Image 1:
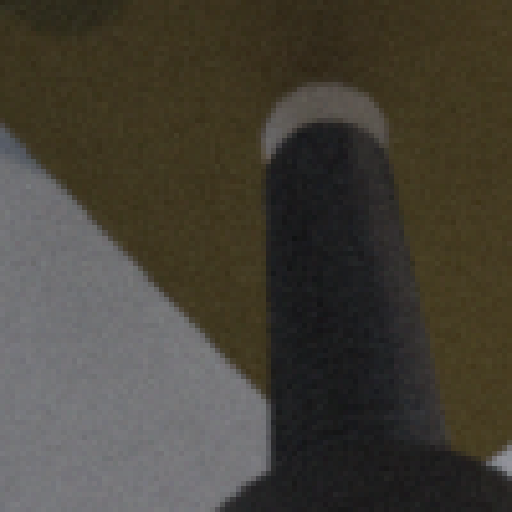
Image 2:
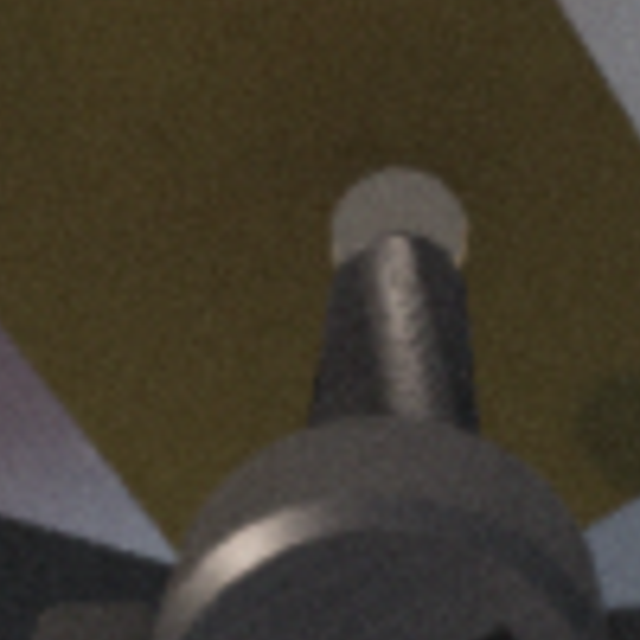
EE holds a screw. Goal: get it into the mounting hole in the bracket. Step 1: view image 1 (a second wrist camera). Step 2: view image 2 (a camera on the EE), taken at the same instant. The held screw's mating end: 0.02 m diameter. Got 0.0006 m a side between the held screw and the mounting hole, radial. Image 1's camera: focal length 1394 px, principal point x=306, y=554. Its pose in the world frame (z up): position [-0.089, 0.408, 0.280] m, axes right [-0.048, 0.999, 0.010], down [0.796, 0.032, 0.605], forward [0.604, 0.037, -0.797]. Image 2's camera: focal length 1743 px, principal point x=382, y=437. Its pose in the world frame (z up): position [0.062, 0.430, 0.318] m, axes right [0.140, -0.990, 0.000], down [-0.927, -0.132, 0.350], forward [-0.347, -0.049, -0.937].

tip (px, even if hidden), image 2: x=399, y=295
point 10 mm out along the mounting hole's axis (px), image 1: x=327, y=169
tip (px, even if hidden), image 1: x=328, y=179
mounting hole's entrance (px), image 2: x=399, y=236
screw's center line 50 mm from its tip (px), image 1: x=346, y=336
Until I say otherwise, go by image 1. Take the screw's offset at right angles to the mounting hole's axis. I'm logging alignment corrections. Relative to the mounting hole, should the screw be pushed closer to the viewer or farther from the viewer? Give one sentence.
It should be pushed farther from the viewer.
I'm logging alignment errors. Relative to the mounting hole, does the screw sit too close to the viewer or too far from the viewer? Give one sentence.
It sits too close to the viewer.
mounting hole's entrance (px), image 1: x=325, y=146
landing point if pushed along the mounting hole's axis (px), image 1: x=325, y=127
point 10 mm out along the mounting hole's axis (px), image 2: x=399, y=253
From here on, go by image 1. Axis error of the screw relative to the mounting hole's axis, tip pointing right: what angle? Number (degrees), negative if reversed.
-1
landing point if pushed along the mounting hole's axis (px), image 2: x=397, y=256
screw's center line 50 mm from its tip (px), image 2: x=394, y=412
